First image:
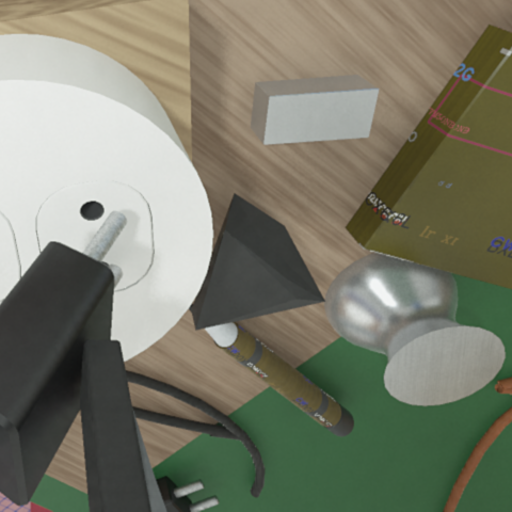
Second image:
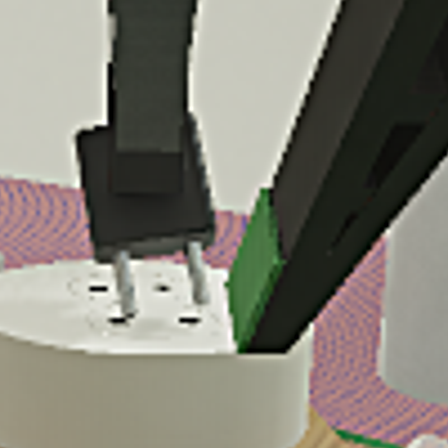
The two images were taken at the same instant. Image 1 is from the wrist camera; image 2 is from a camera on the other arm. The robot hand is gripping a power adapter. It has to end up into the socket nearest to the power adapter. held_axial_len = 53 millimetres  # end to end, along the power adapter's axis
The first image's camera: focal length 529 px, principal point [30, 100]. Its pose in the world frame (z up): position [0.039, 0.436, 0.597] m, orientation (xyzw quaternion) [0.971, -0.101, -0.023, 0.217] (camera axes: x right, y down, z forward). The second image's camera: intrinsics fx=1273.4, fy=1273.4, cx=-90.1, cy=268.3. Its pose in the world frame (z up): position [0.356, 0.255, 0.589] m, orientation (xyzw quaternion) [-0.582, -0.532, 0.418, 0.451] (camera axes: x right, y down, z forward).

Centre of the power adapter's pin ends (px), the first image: [117, 244]
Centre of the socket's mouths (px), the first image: [95, 241]
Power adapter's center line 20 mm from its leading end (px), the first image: [76, 306]
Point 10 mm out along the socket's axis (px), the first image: [100, 269]
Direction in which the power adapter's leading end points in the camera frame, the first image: [0.55, -0.50, 0.67]
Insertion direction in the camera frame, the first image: [0.00, -0.43, 0.91]
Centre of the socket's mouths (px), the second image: [154, 321]
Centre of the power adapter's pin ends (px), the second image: [166, 311]
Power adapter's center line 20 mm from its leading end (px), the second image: [153, 240]
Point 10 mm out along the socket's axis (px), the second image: [155, 284]
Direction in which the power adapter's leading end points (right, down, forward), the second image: [0.10, 0.93, -0.35]
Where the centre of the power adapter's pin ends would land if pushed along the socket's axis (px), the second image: [165, 326]
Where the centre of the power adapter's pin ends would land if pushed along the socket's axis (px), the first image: [115, 232]
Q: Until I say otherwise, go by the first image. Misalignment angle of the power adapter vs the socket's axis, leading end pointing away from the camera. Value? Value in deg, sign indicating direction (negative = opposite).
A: -3.1
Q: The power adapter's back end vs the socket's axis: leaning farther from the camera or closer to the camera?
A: Farther
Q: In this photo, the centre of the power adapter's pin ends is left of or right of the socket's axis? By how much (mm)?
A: 5.2 mm right
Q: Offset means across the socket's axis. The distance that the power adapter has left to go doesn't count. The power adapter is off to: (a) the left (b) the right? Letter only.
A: b
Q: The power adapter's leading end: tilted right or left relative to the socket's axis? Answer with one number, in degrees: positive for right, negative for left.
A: 35.1
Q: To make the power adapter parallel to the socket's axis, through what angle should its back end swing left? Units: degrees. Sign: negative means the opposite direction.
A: -35.1
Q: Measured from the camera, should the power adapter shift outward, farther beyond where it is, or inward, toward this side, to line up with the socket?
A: Outward
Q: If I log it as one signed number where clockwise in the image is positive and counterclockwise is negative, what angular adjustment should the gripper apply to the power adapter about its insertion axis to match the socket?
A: -8.5°
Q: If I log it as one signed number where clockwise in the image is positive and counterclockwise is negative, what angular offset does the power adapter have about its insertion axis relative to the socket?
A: 8.5°
